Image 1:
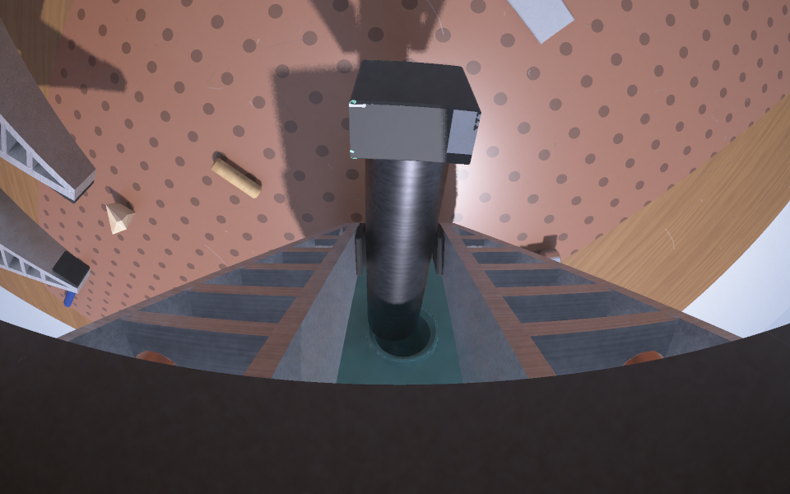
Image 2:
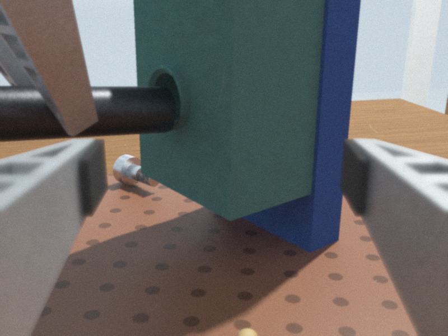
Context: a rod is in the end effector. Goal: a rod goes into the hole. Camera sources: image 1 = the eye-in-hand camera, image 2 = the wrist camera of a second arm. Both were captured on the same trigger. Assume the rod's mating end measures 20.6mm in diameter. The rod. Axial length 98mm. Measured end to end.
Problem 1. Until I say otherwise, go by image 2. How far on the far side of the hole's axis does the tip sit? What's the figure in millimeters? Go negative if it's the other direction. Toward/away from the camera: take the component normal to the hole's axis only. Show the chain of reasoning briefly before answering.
Image 2: tip at (163, 109), hole at (163, 98)
Image 1: tip at (392, 318), hole at (402, 329)
Let g be the gap along the axis, d the offset away from image 2's camera, and s the offset downward in image 2
s ≈ 4.9 mm
In image 2 it looks 0.6 mm out along the axis: 0.85 g + 0.52 d - 0.01 s = 0.6
In image 1 it looks -4.2 mm across the axis (right is positive): 0.96 d - 0.29 s = -4.2
Solving: g = 2.5 mm, d = -2.9 mm
=> -2.9

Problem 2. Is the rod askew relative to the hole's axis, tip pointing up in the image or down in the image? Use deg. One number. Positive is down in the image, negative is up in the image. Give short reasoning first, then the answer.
Tip at (163, 109)
50 mm back along its center line: (52, 112)
If it were straight, that would be at (54, 126)
The difference has a component of 14.3 px up in the image
At about 2.59 px/mm, that's 14.3 / 2.59 = 5.5 mm
Its rear end leans asin(5.5 / 50) = 6° that way, so its tip points down in the image
=> 6

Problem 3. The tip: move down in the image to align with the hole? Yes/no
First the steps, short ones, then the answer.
Tip at (163, 109), hole at (163, 98)
Gap along the axis ≈ 2.5 mm
Pushed straight in, it lands at (168, 109)
Its miss has a component of 10.9 px down in the image
Scale that way ≈ 2.24 px/mm
Offset = 10.9 / 2.24 = 4.9 mm
=> no

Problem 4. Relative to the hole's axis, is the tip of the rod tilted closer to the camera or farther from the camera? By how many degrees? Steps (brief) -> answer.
If it were straight, the rod would be seen about 59° from end-on
It's seen about 60° from end-on
Its rear end leans 60 - 59 = 1° farther from the camera, so its tip points closer to the camera
=> closer, 1°
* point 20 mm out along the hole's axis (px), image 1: (404, 299)
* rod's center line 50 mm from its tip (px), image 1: (400, 234)
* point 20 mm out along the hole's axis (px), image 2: (124, 104)
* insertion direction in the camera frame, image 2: [0.78, -0.20, 0.59]
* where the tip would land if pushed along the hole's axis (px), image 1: (392, 321)
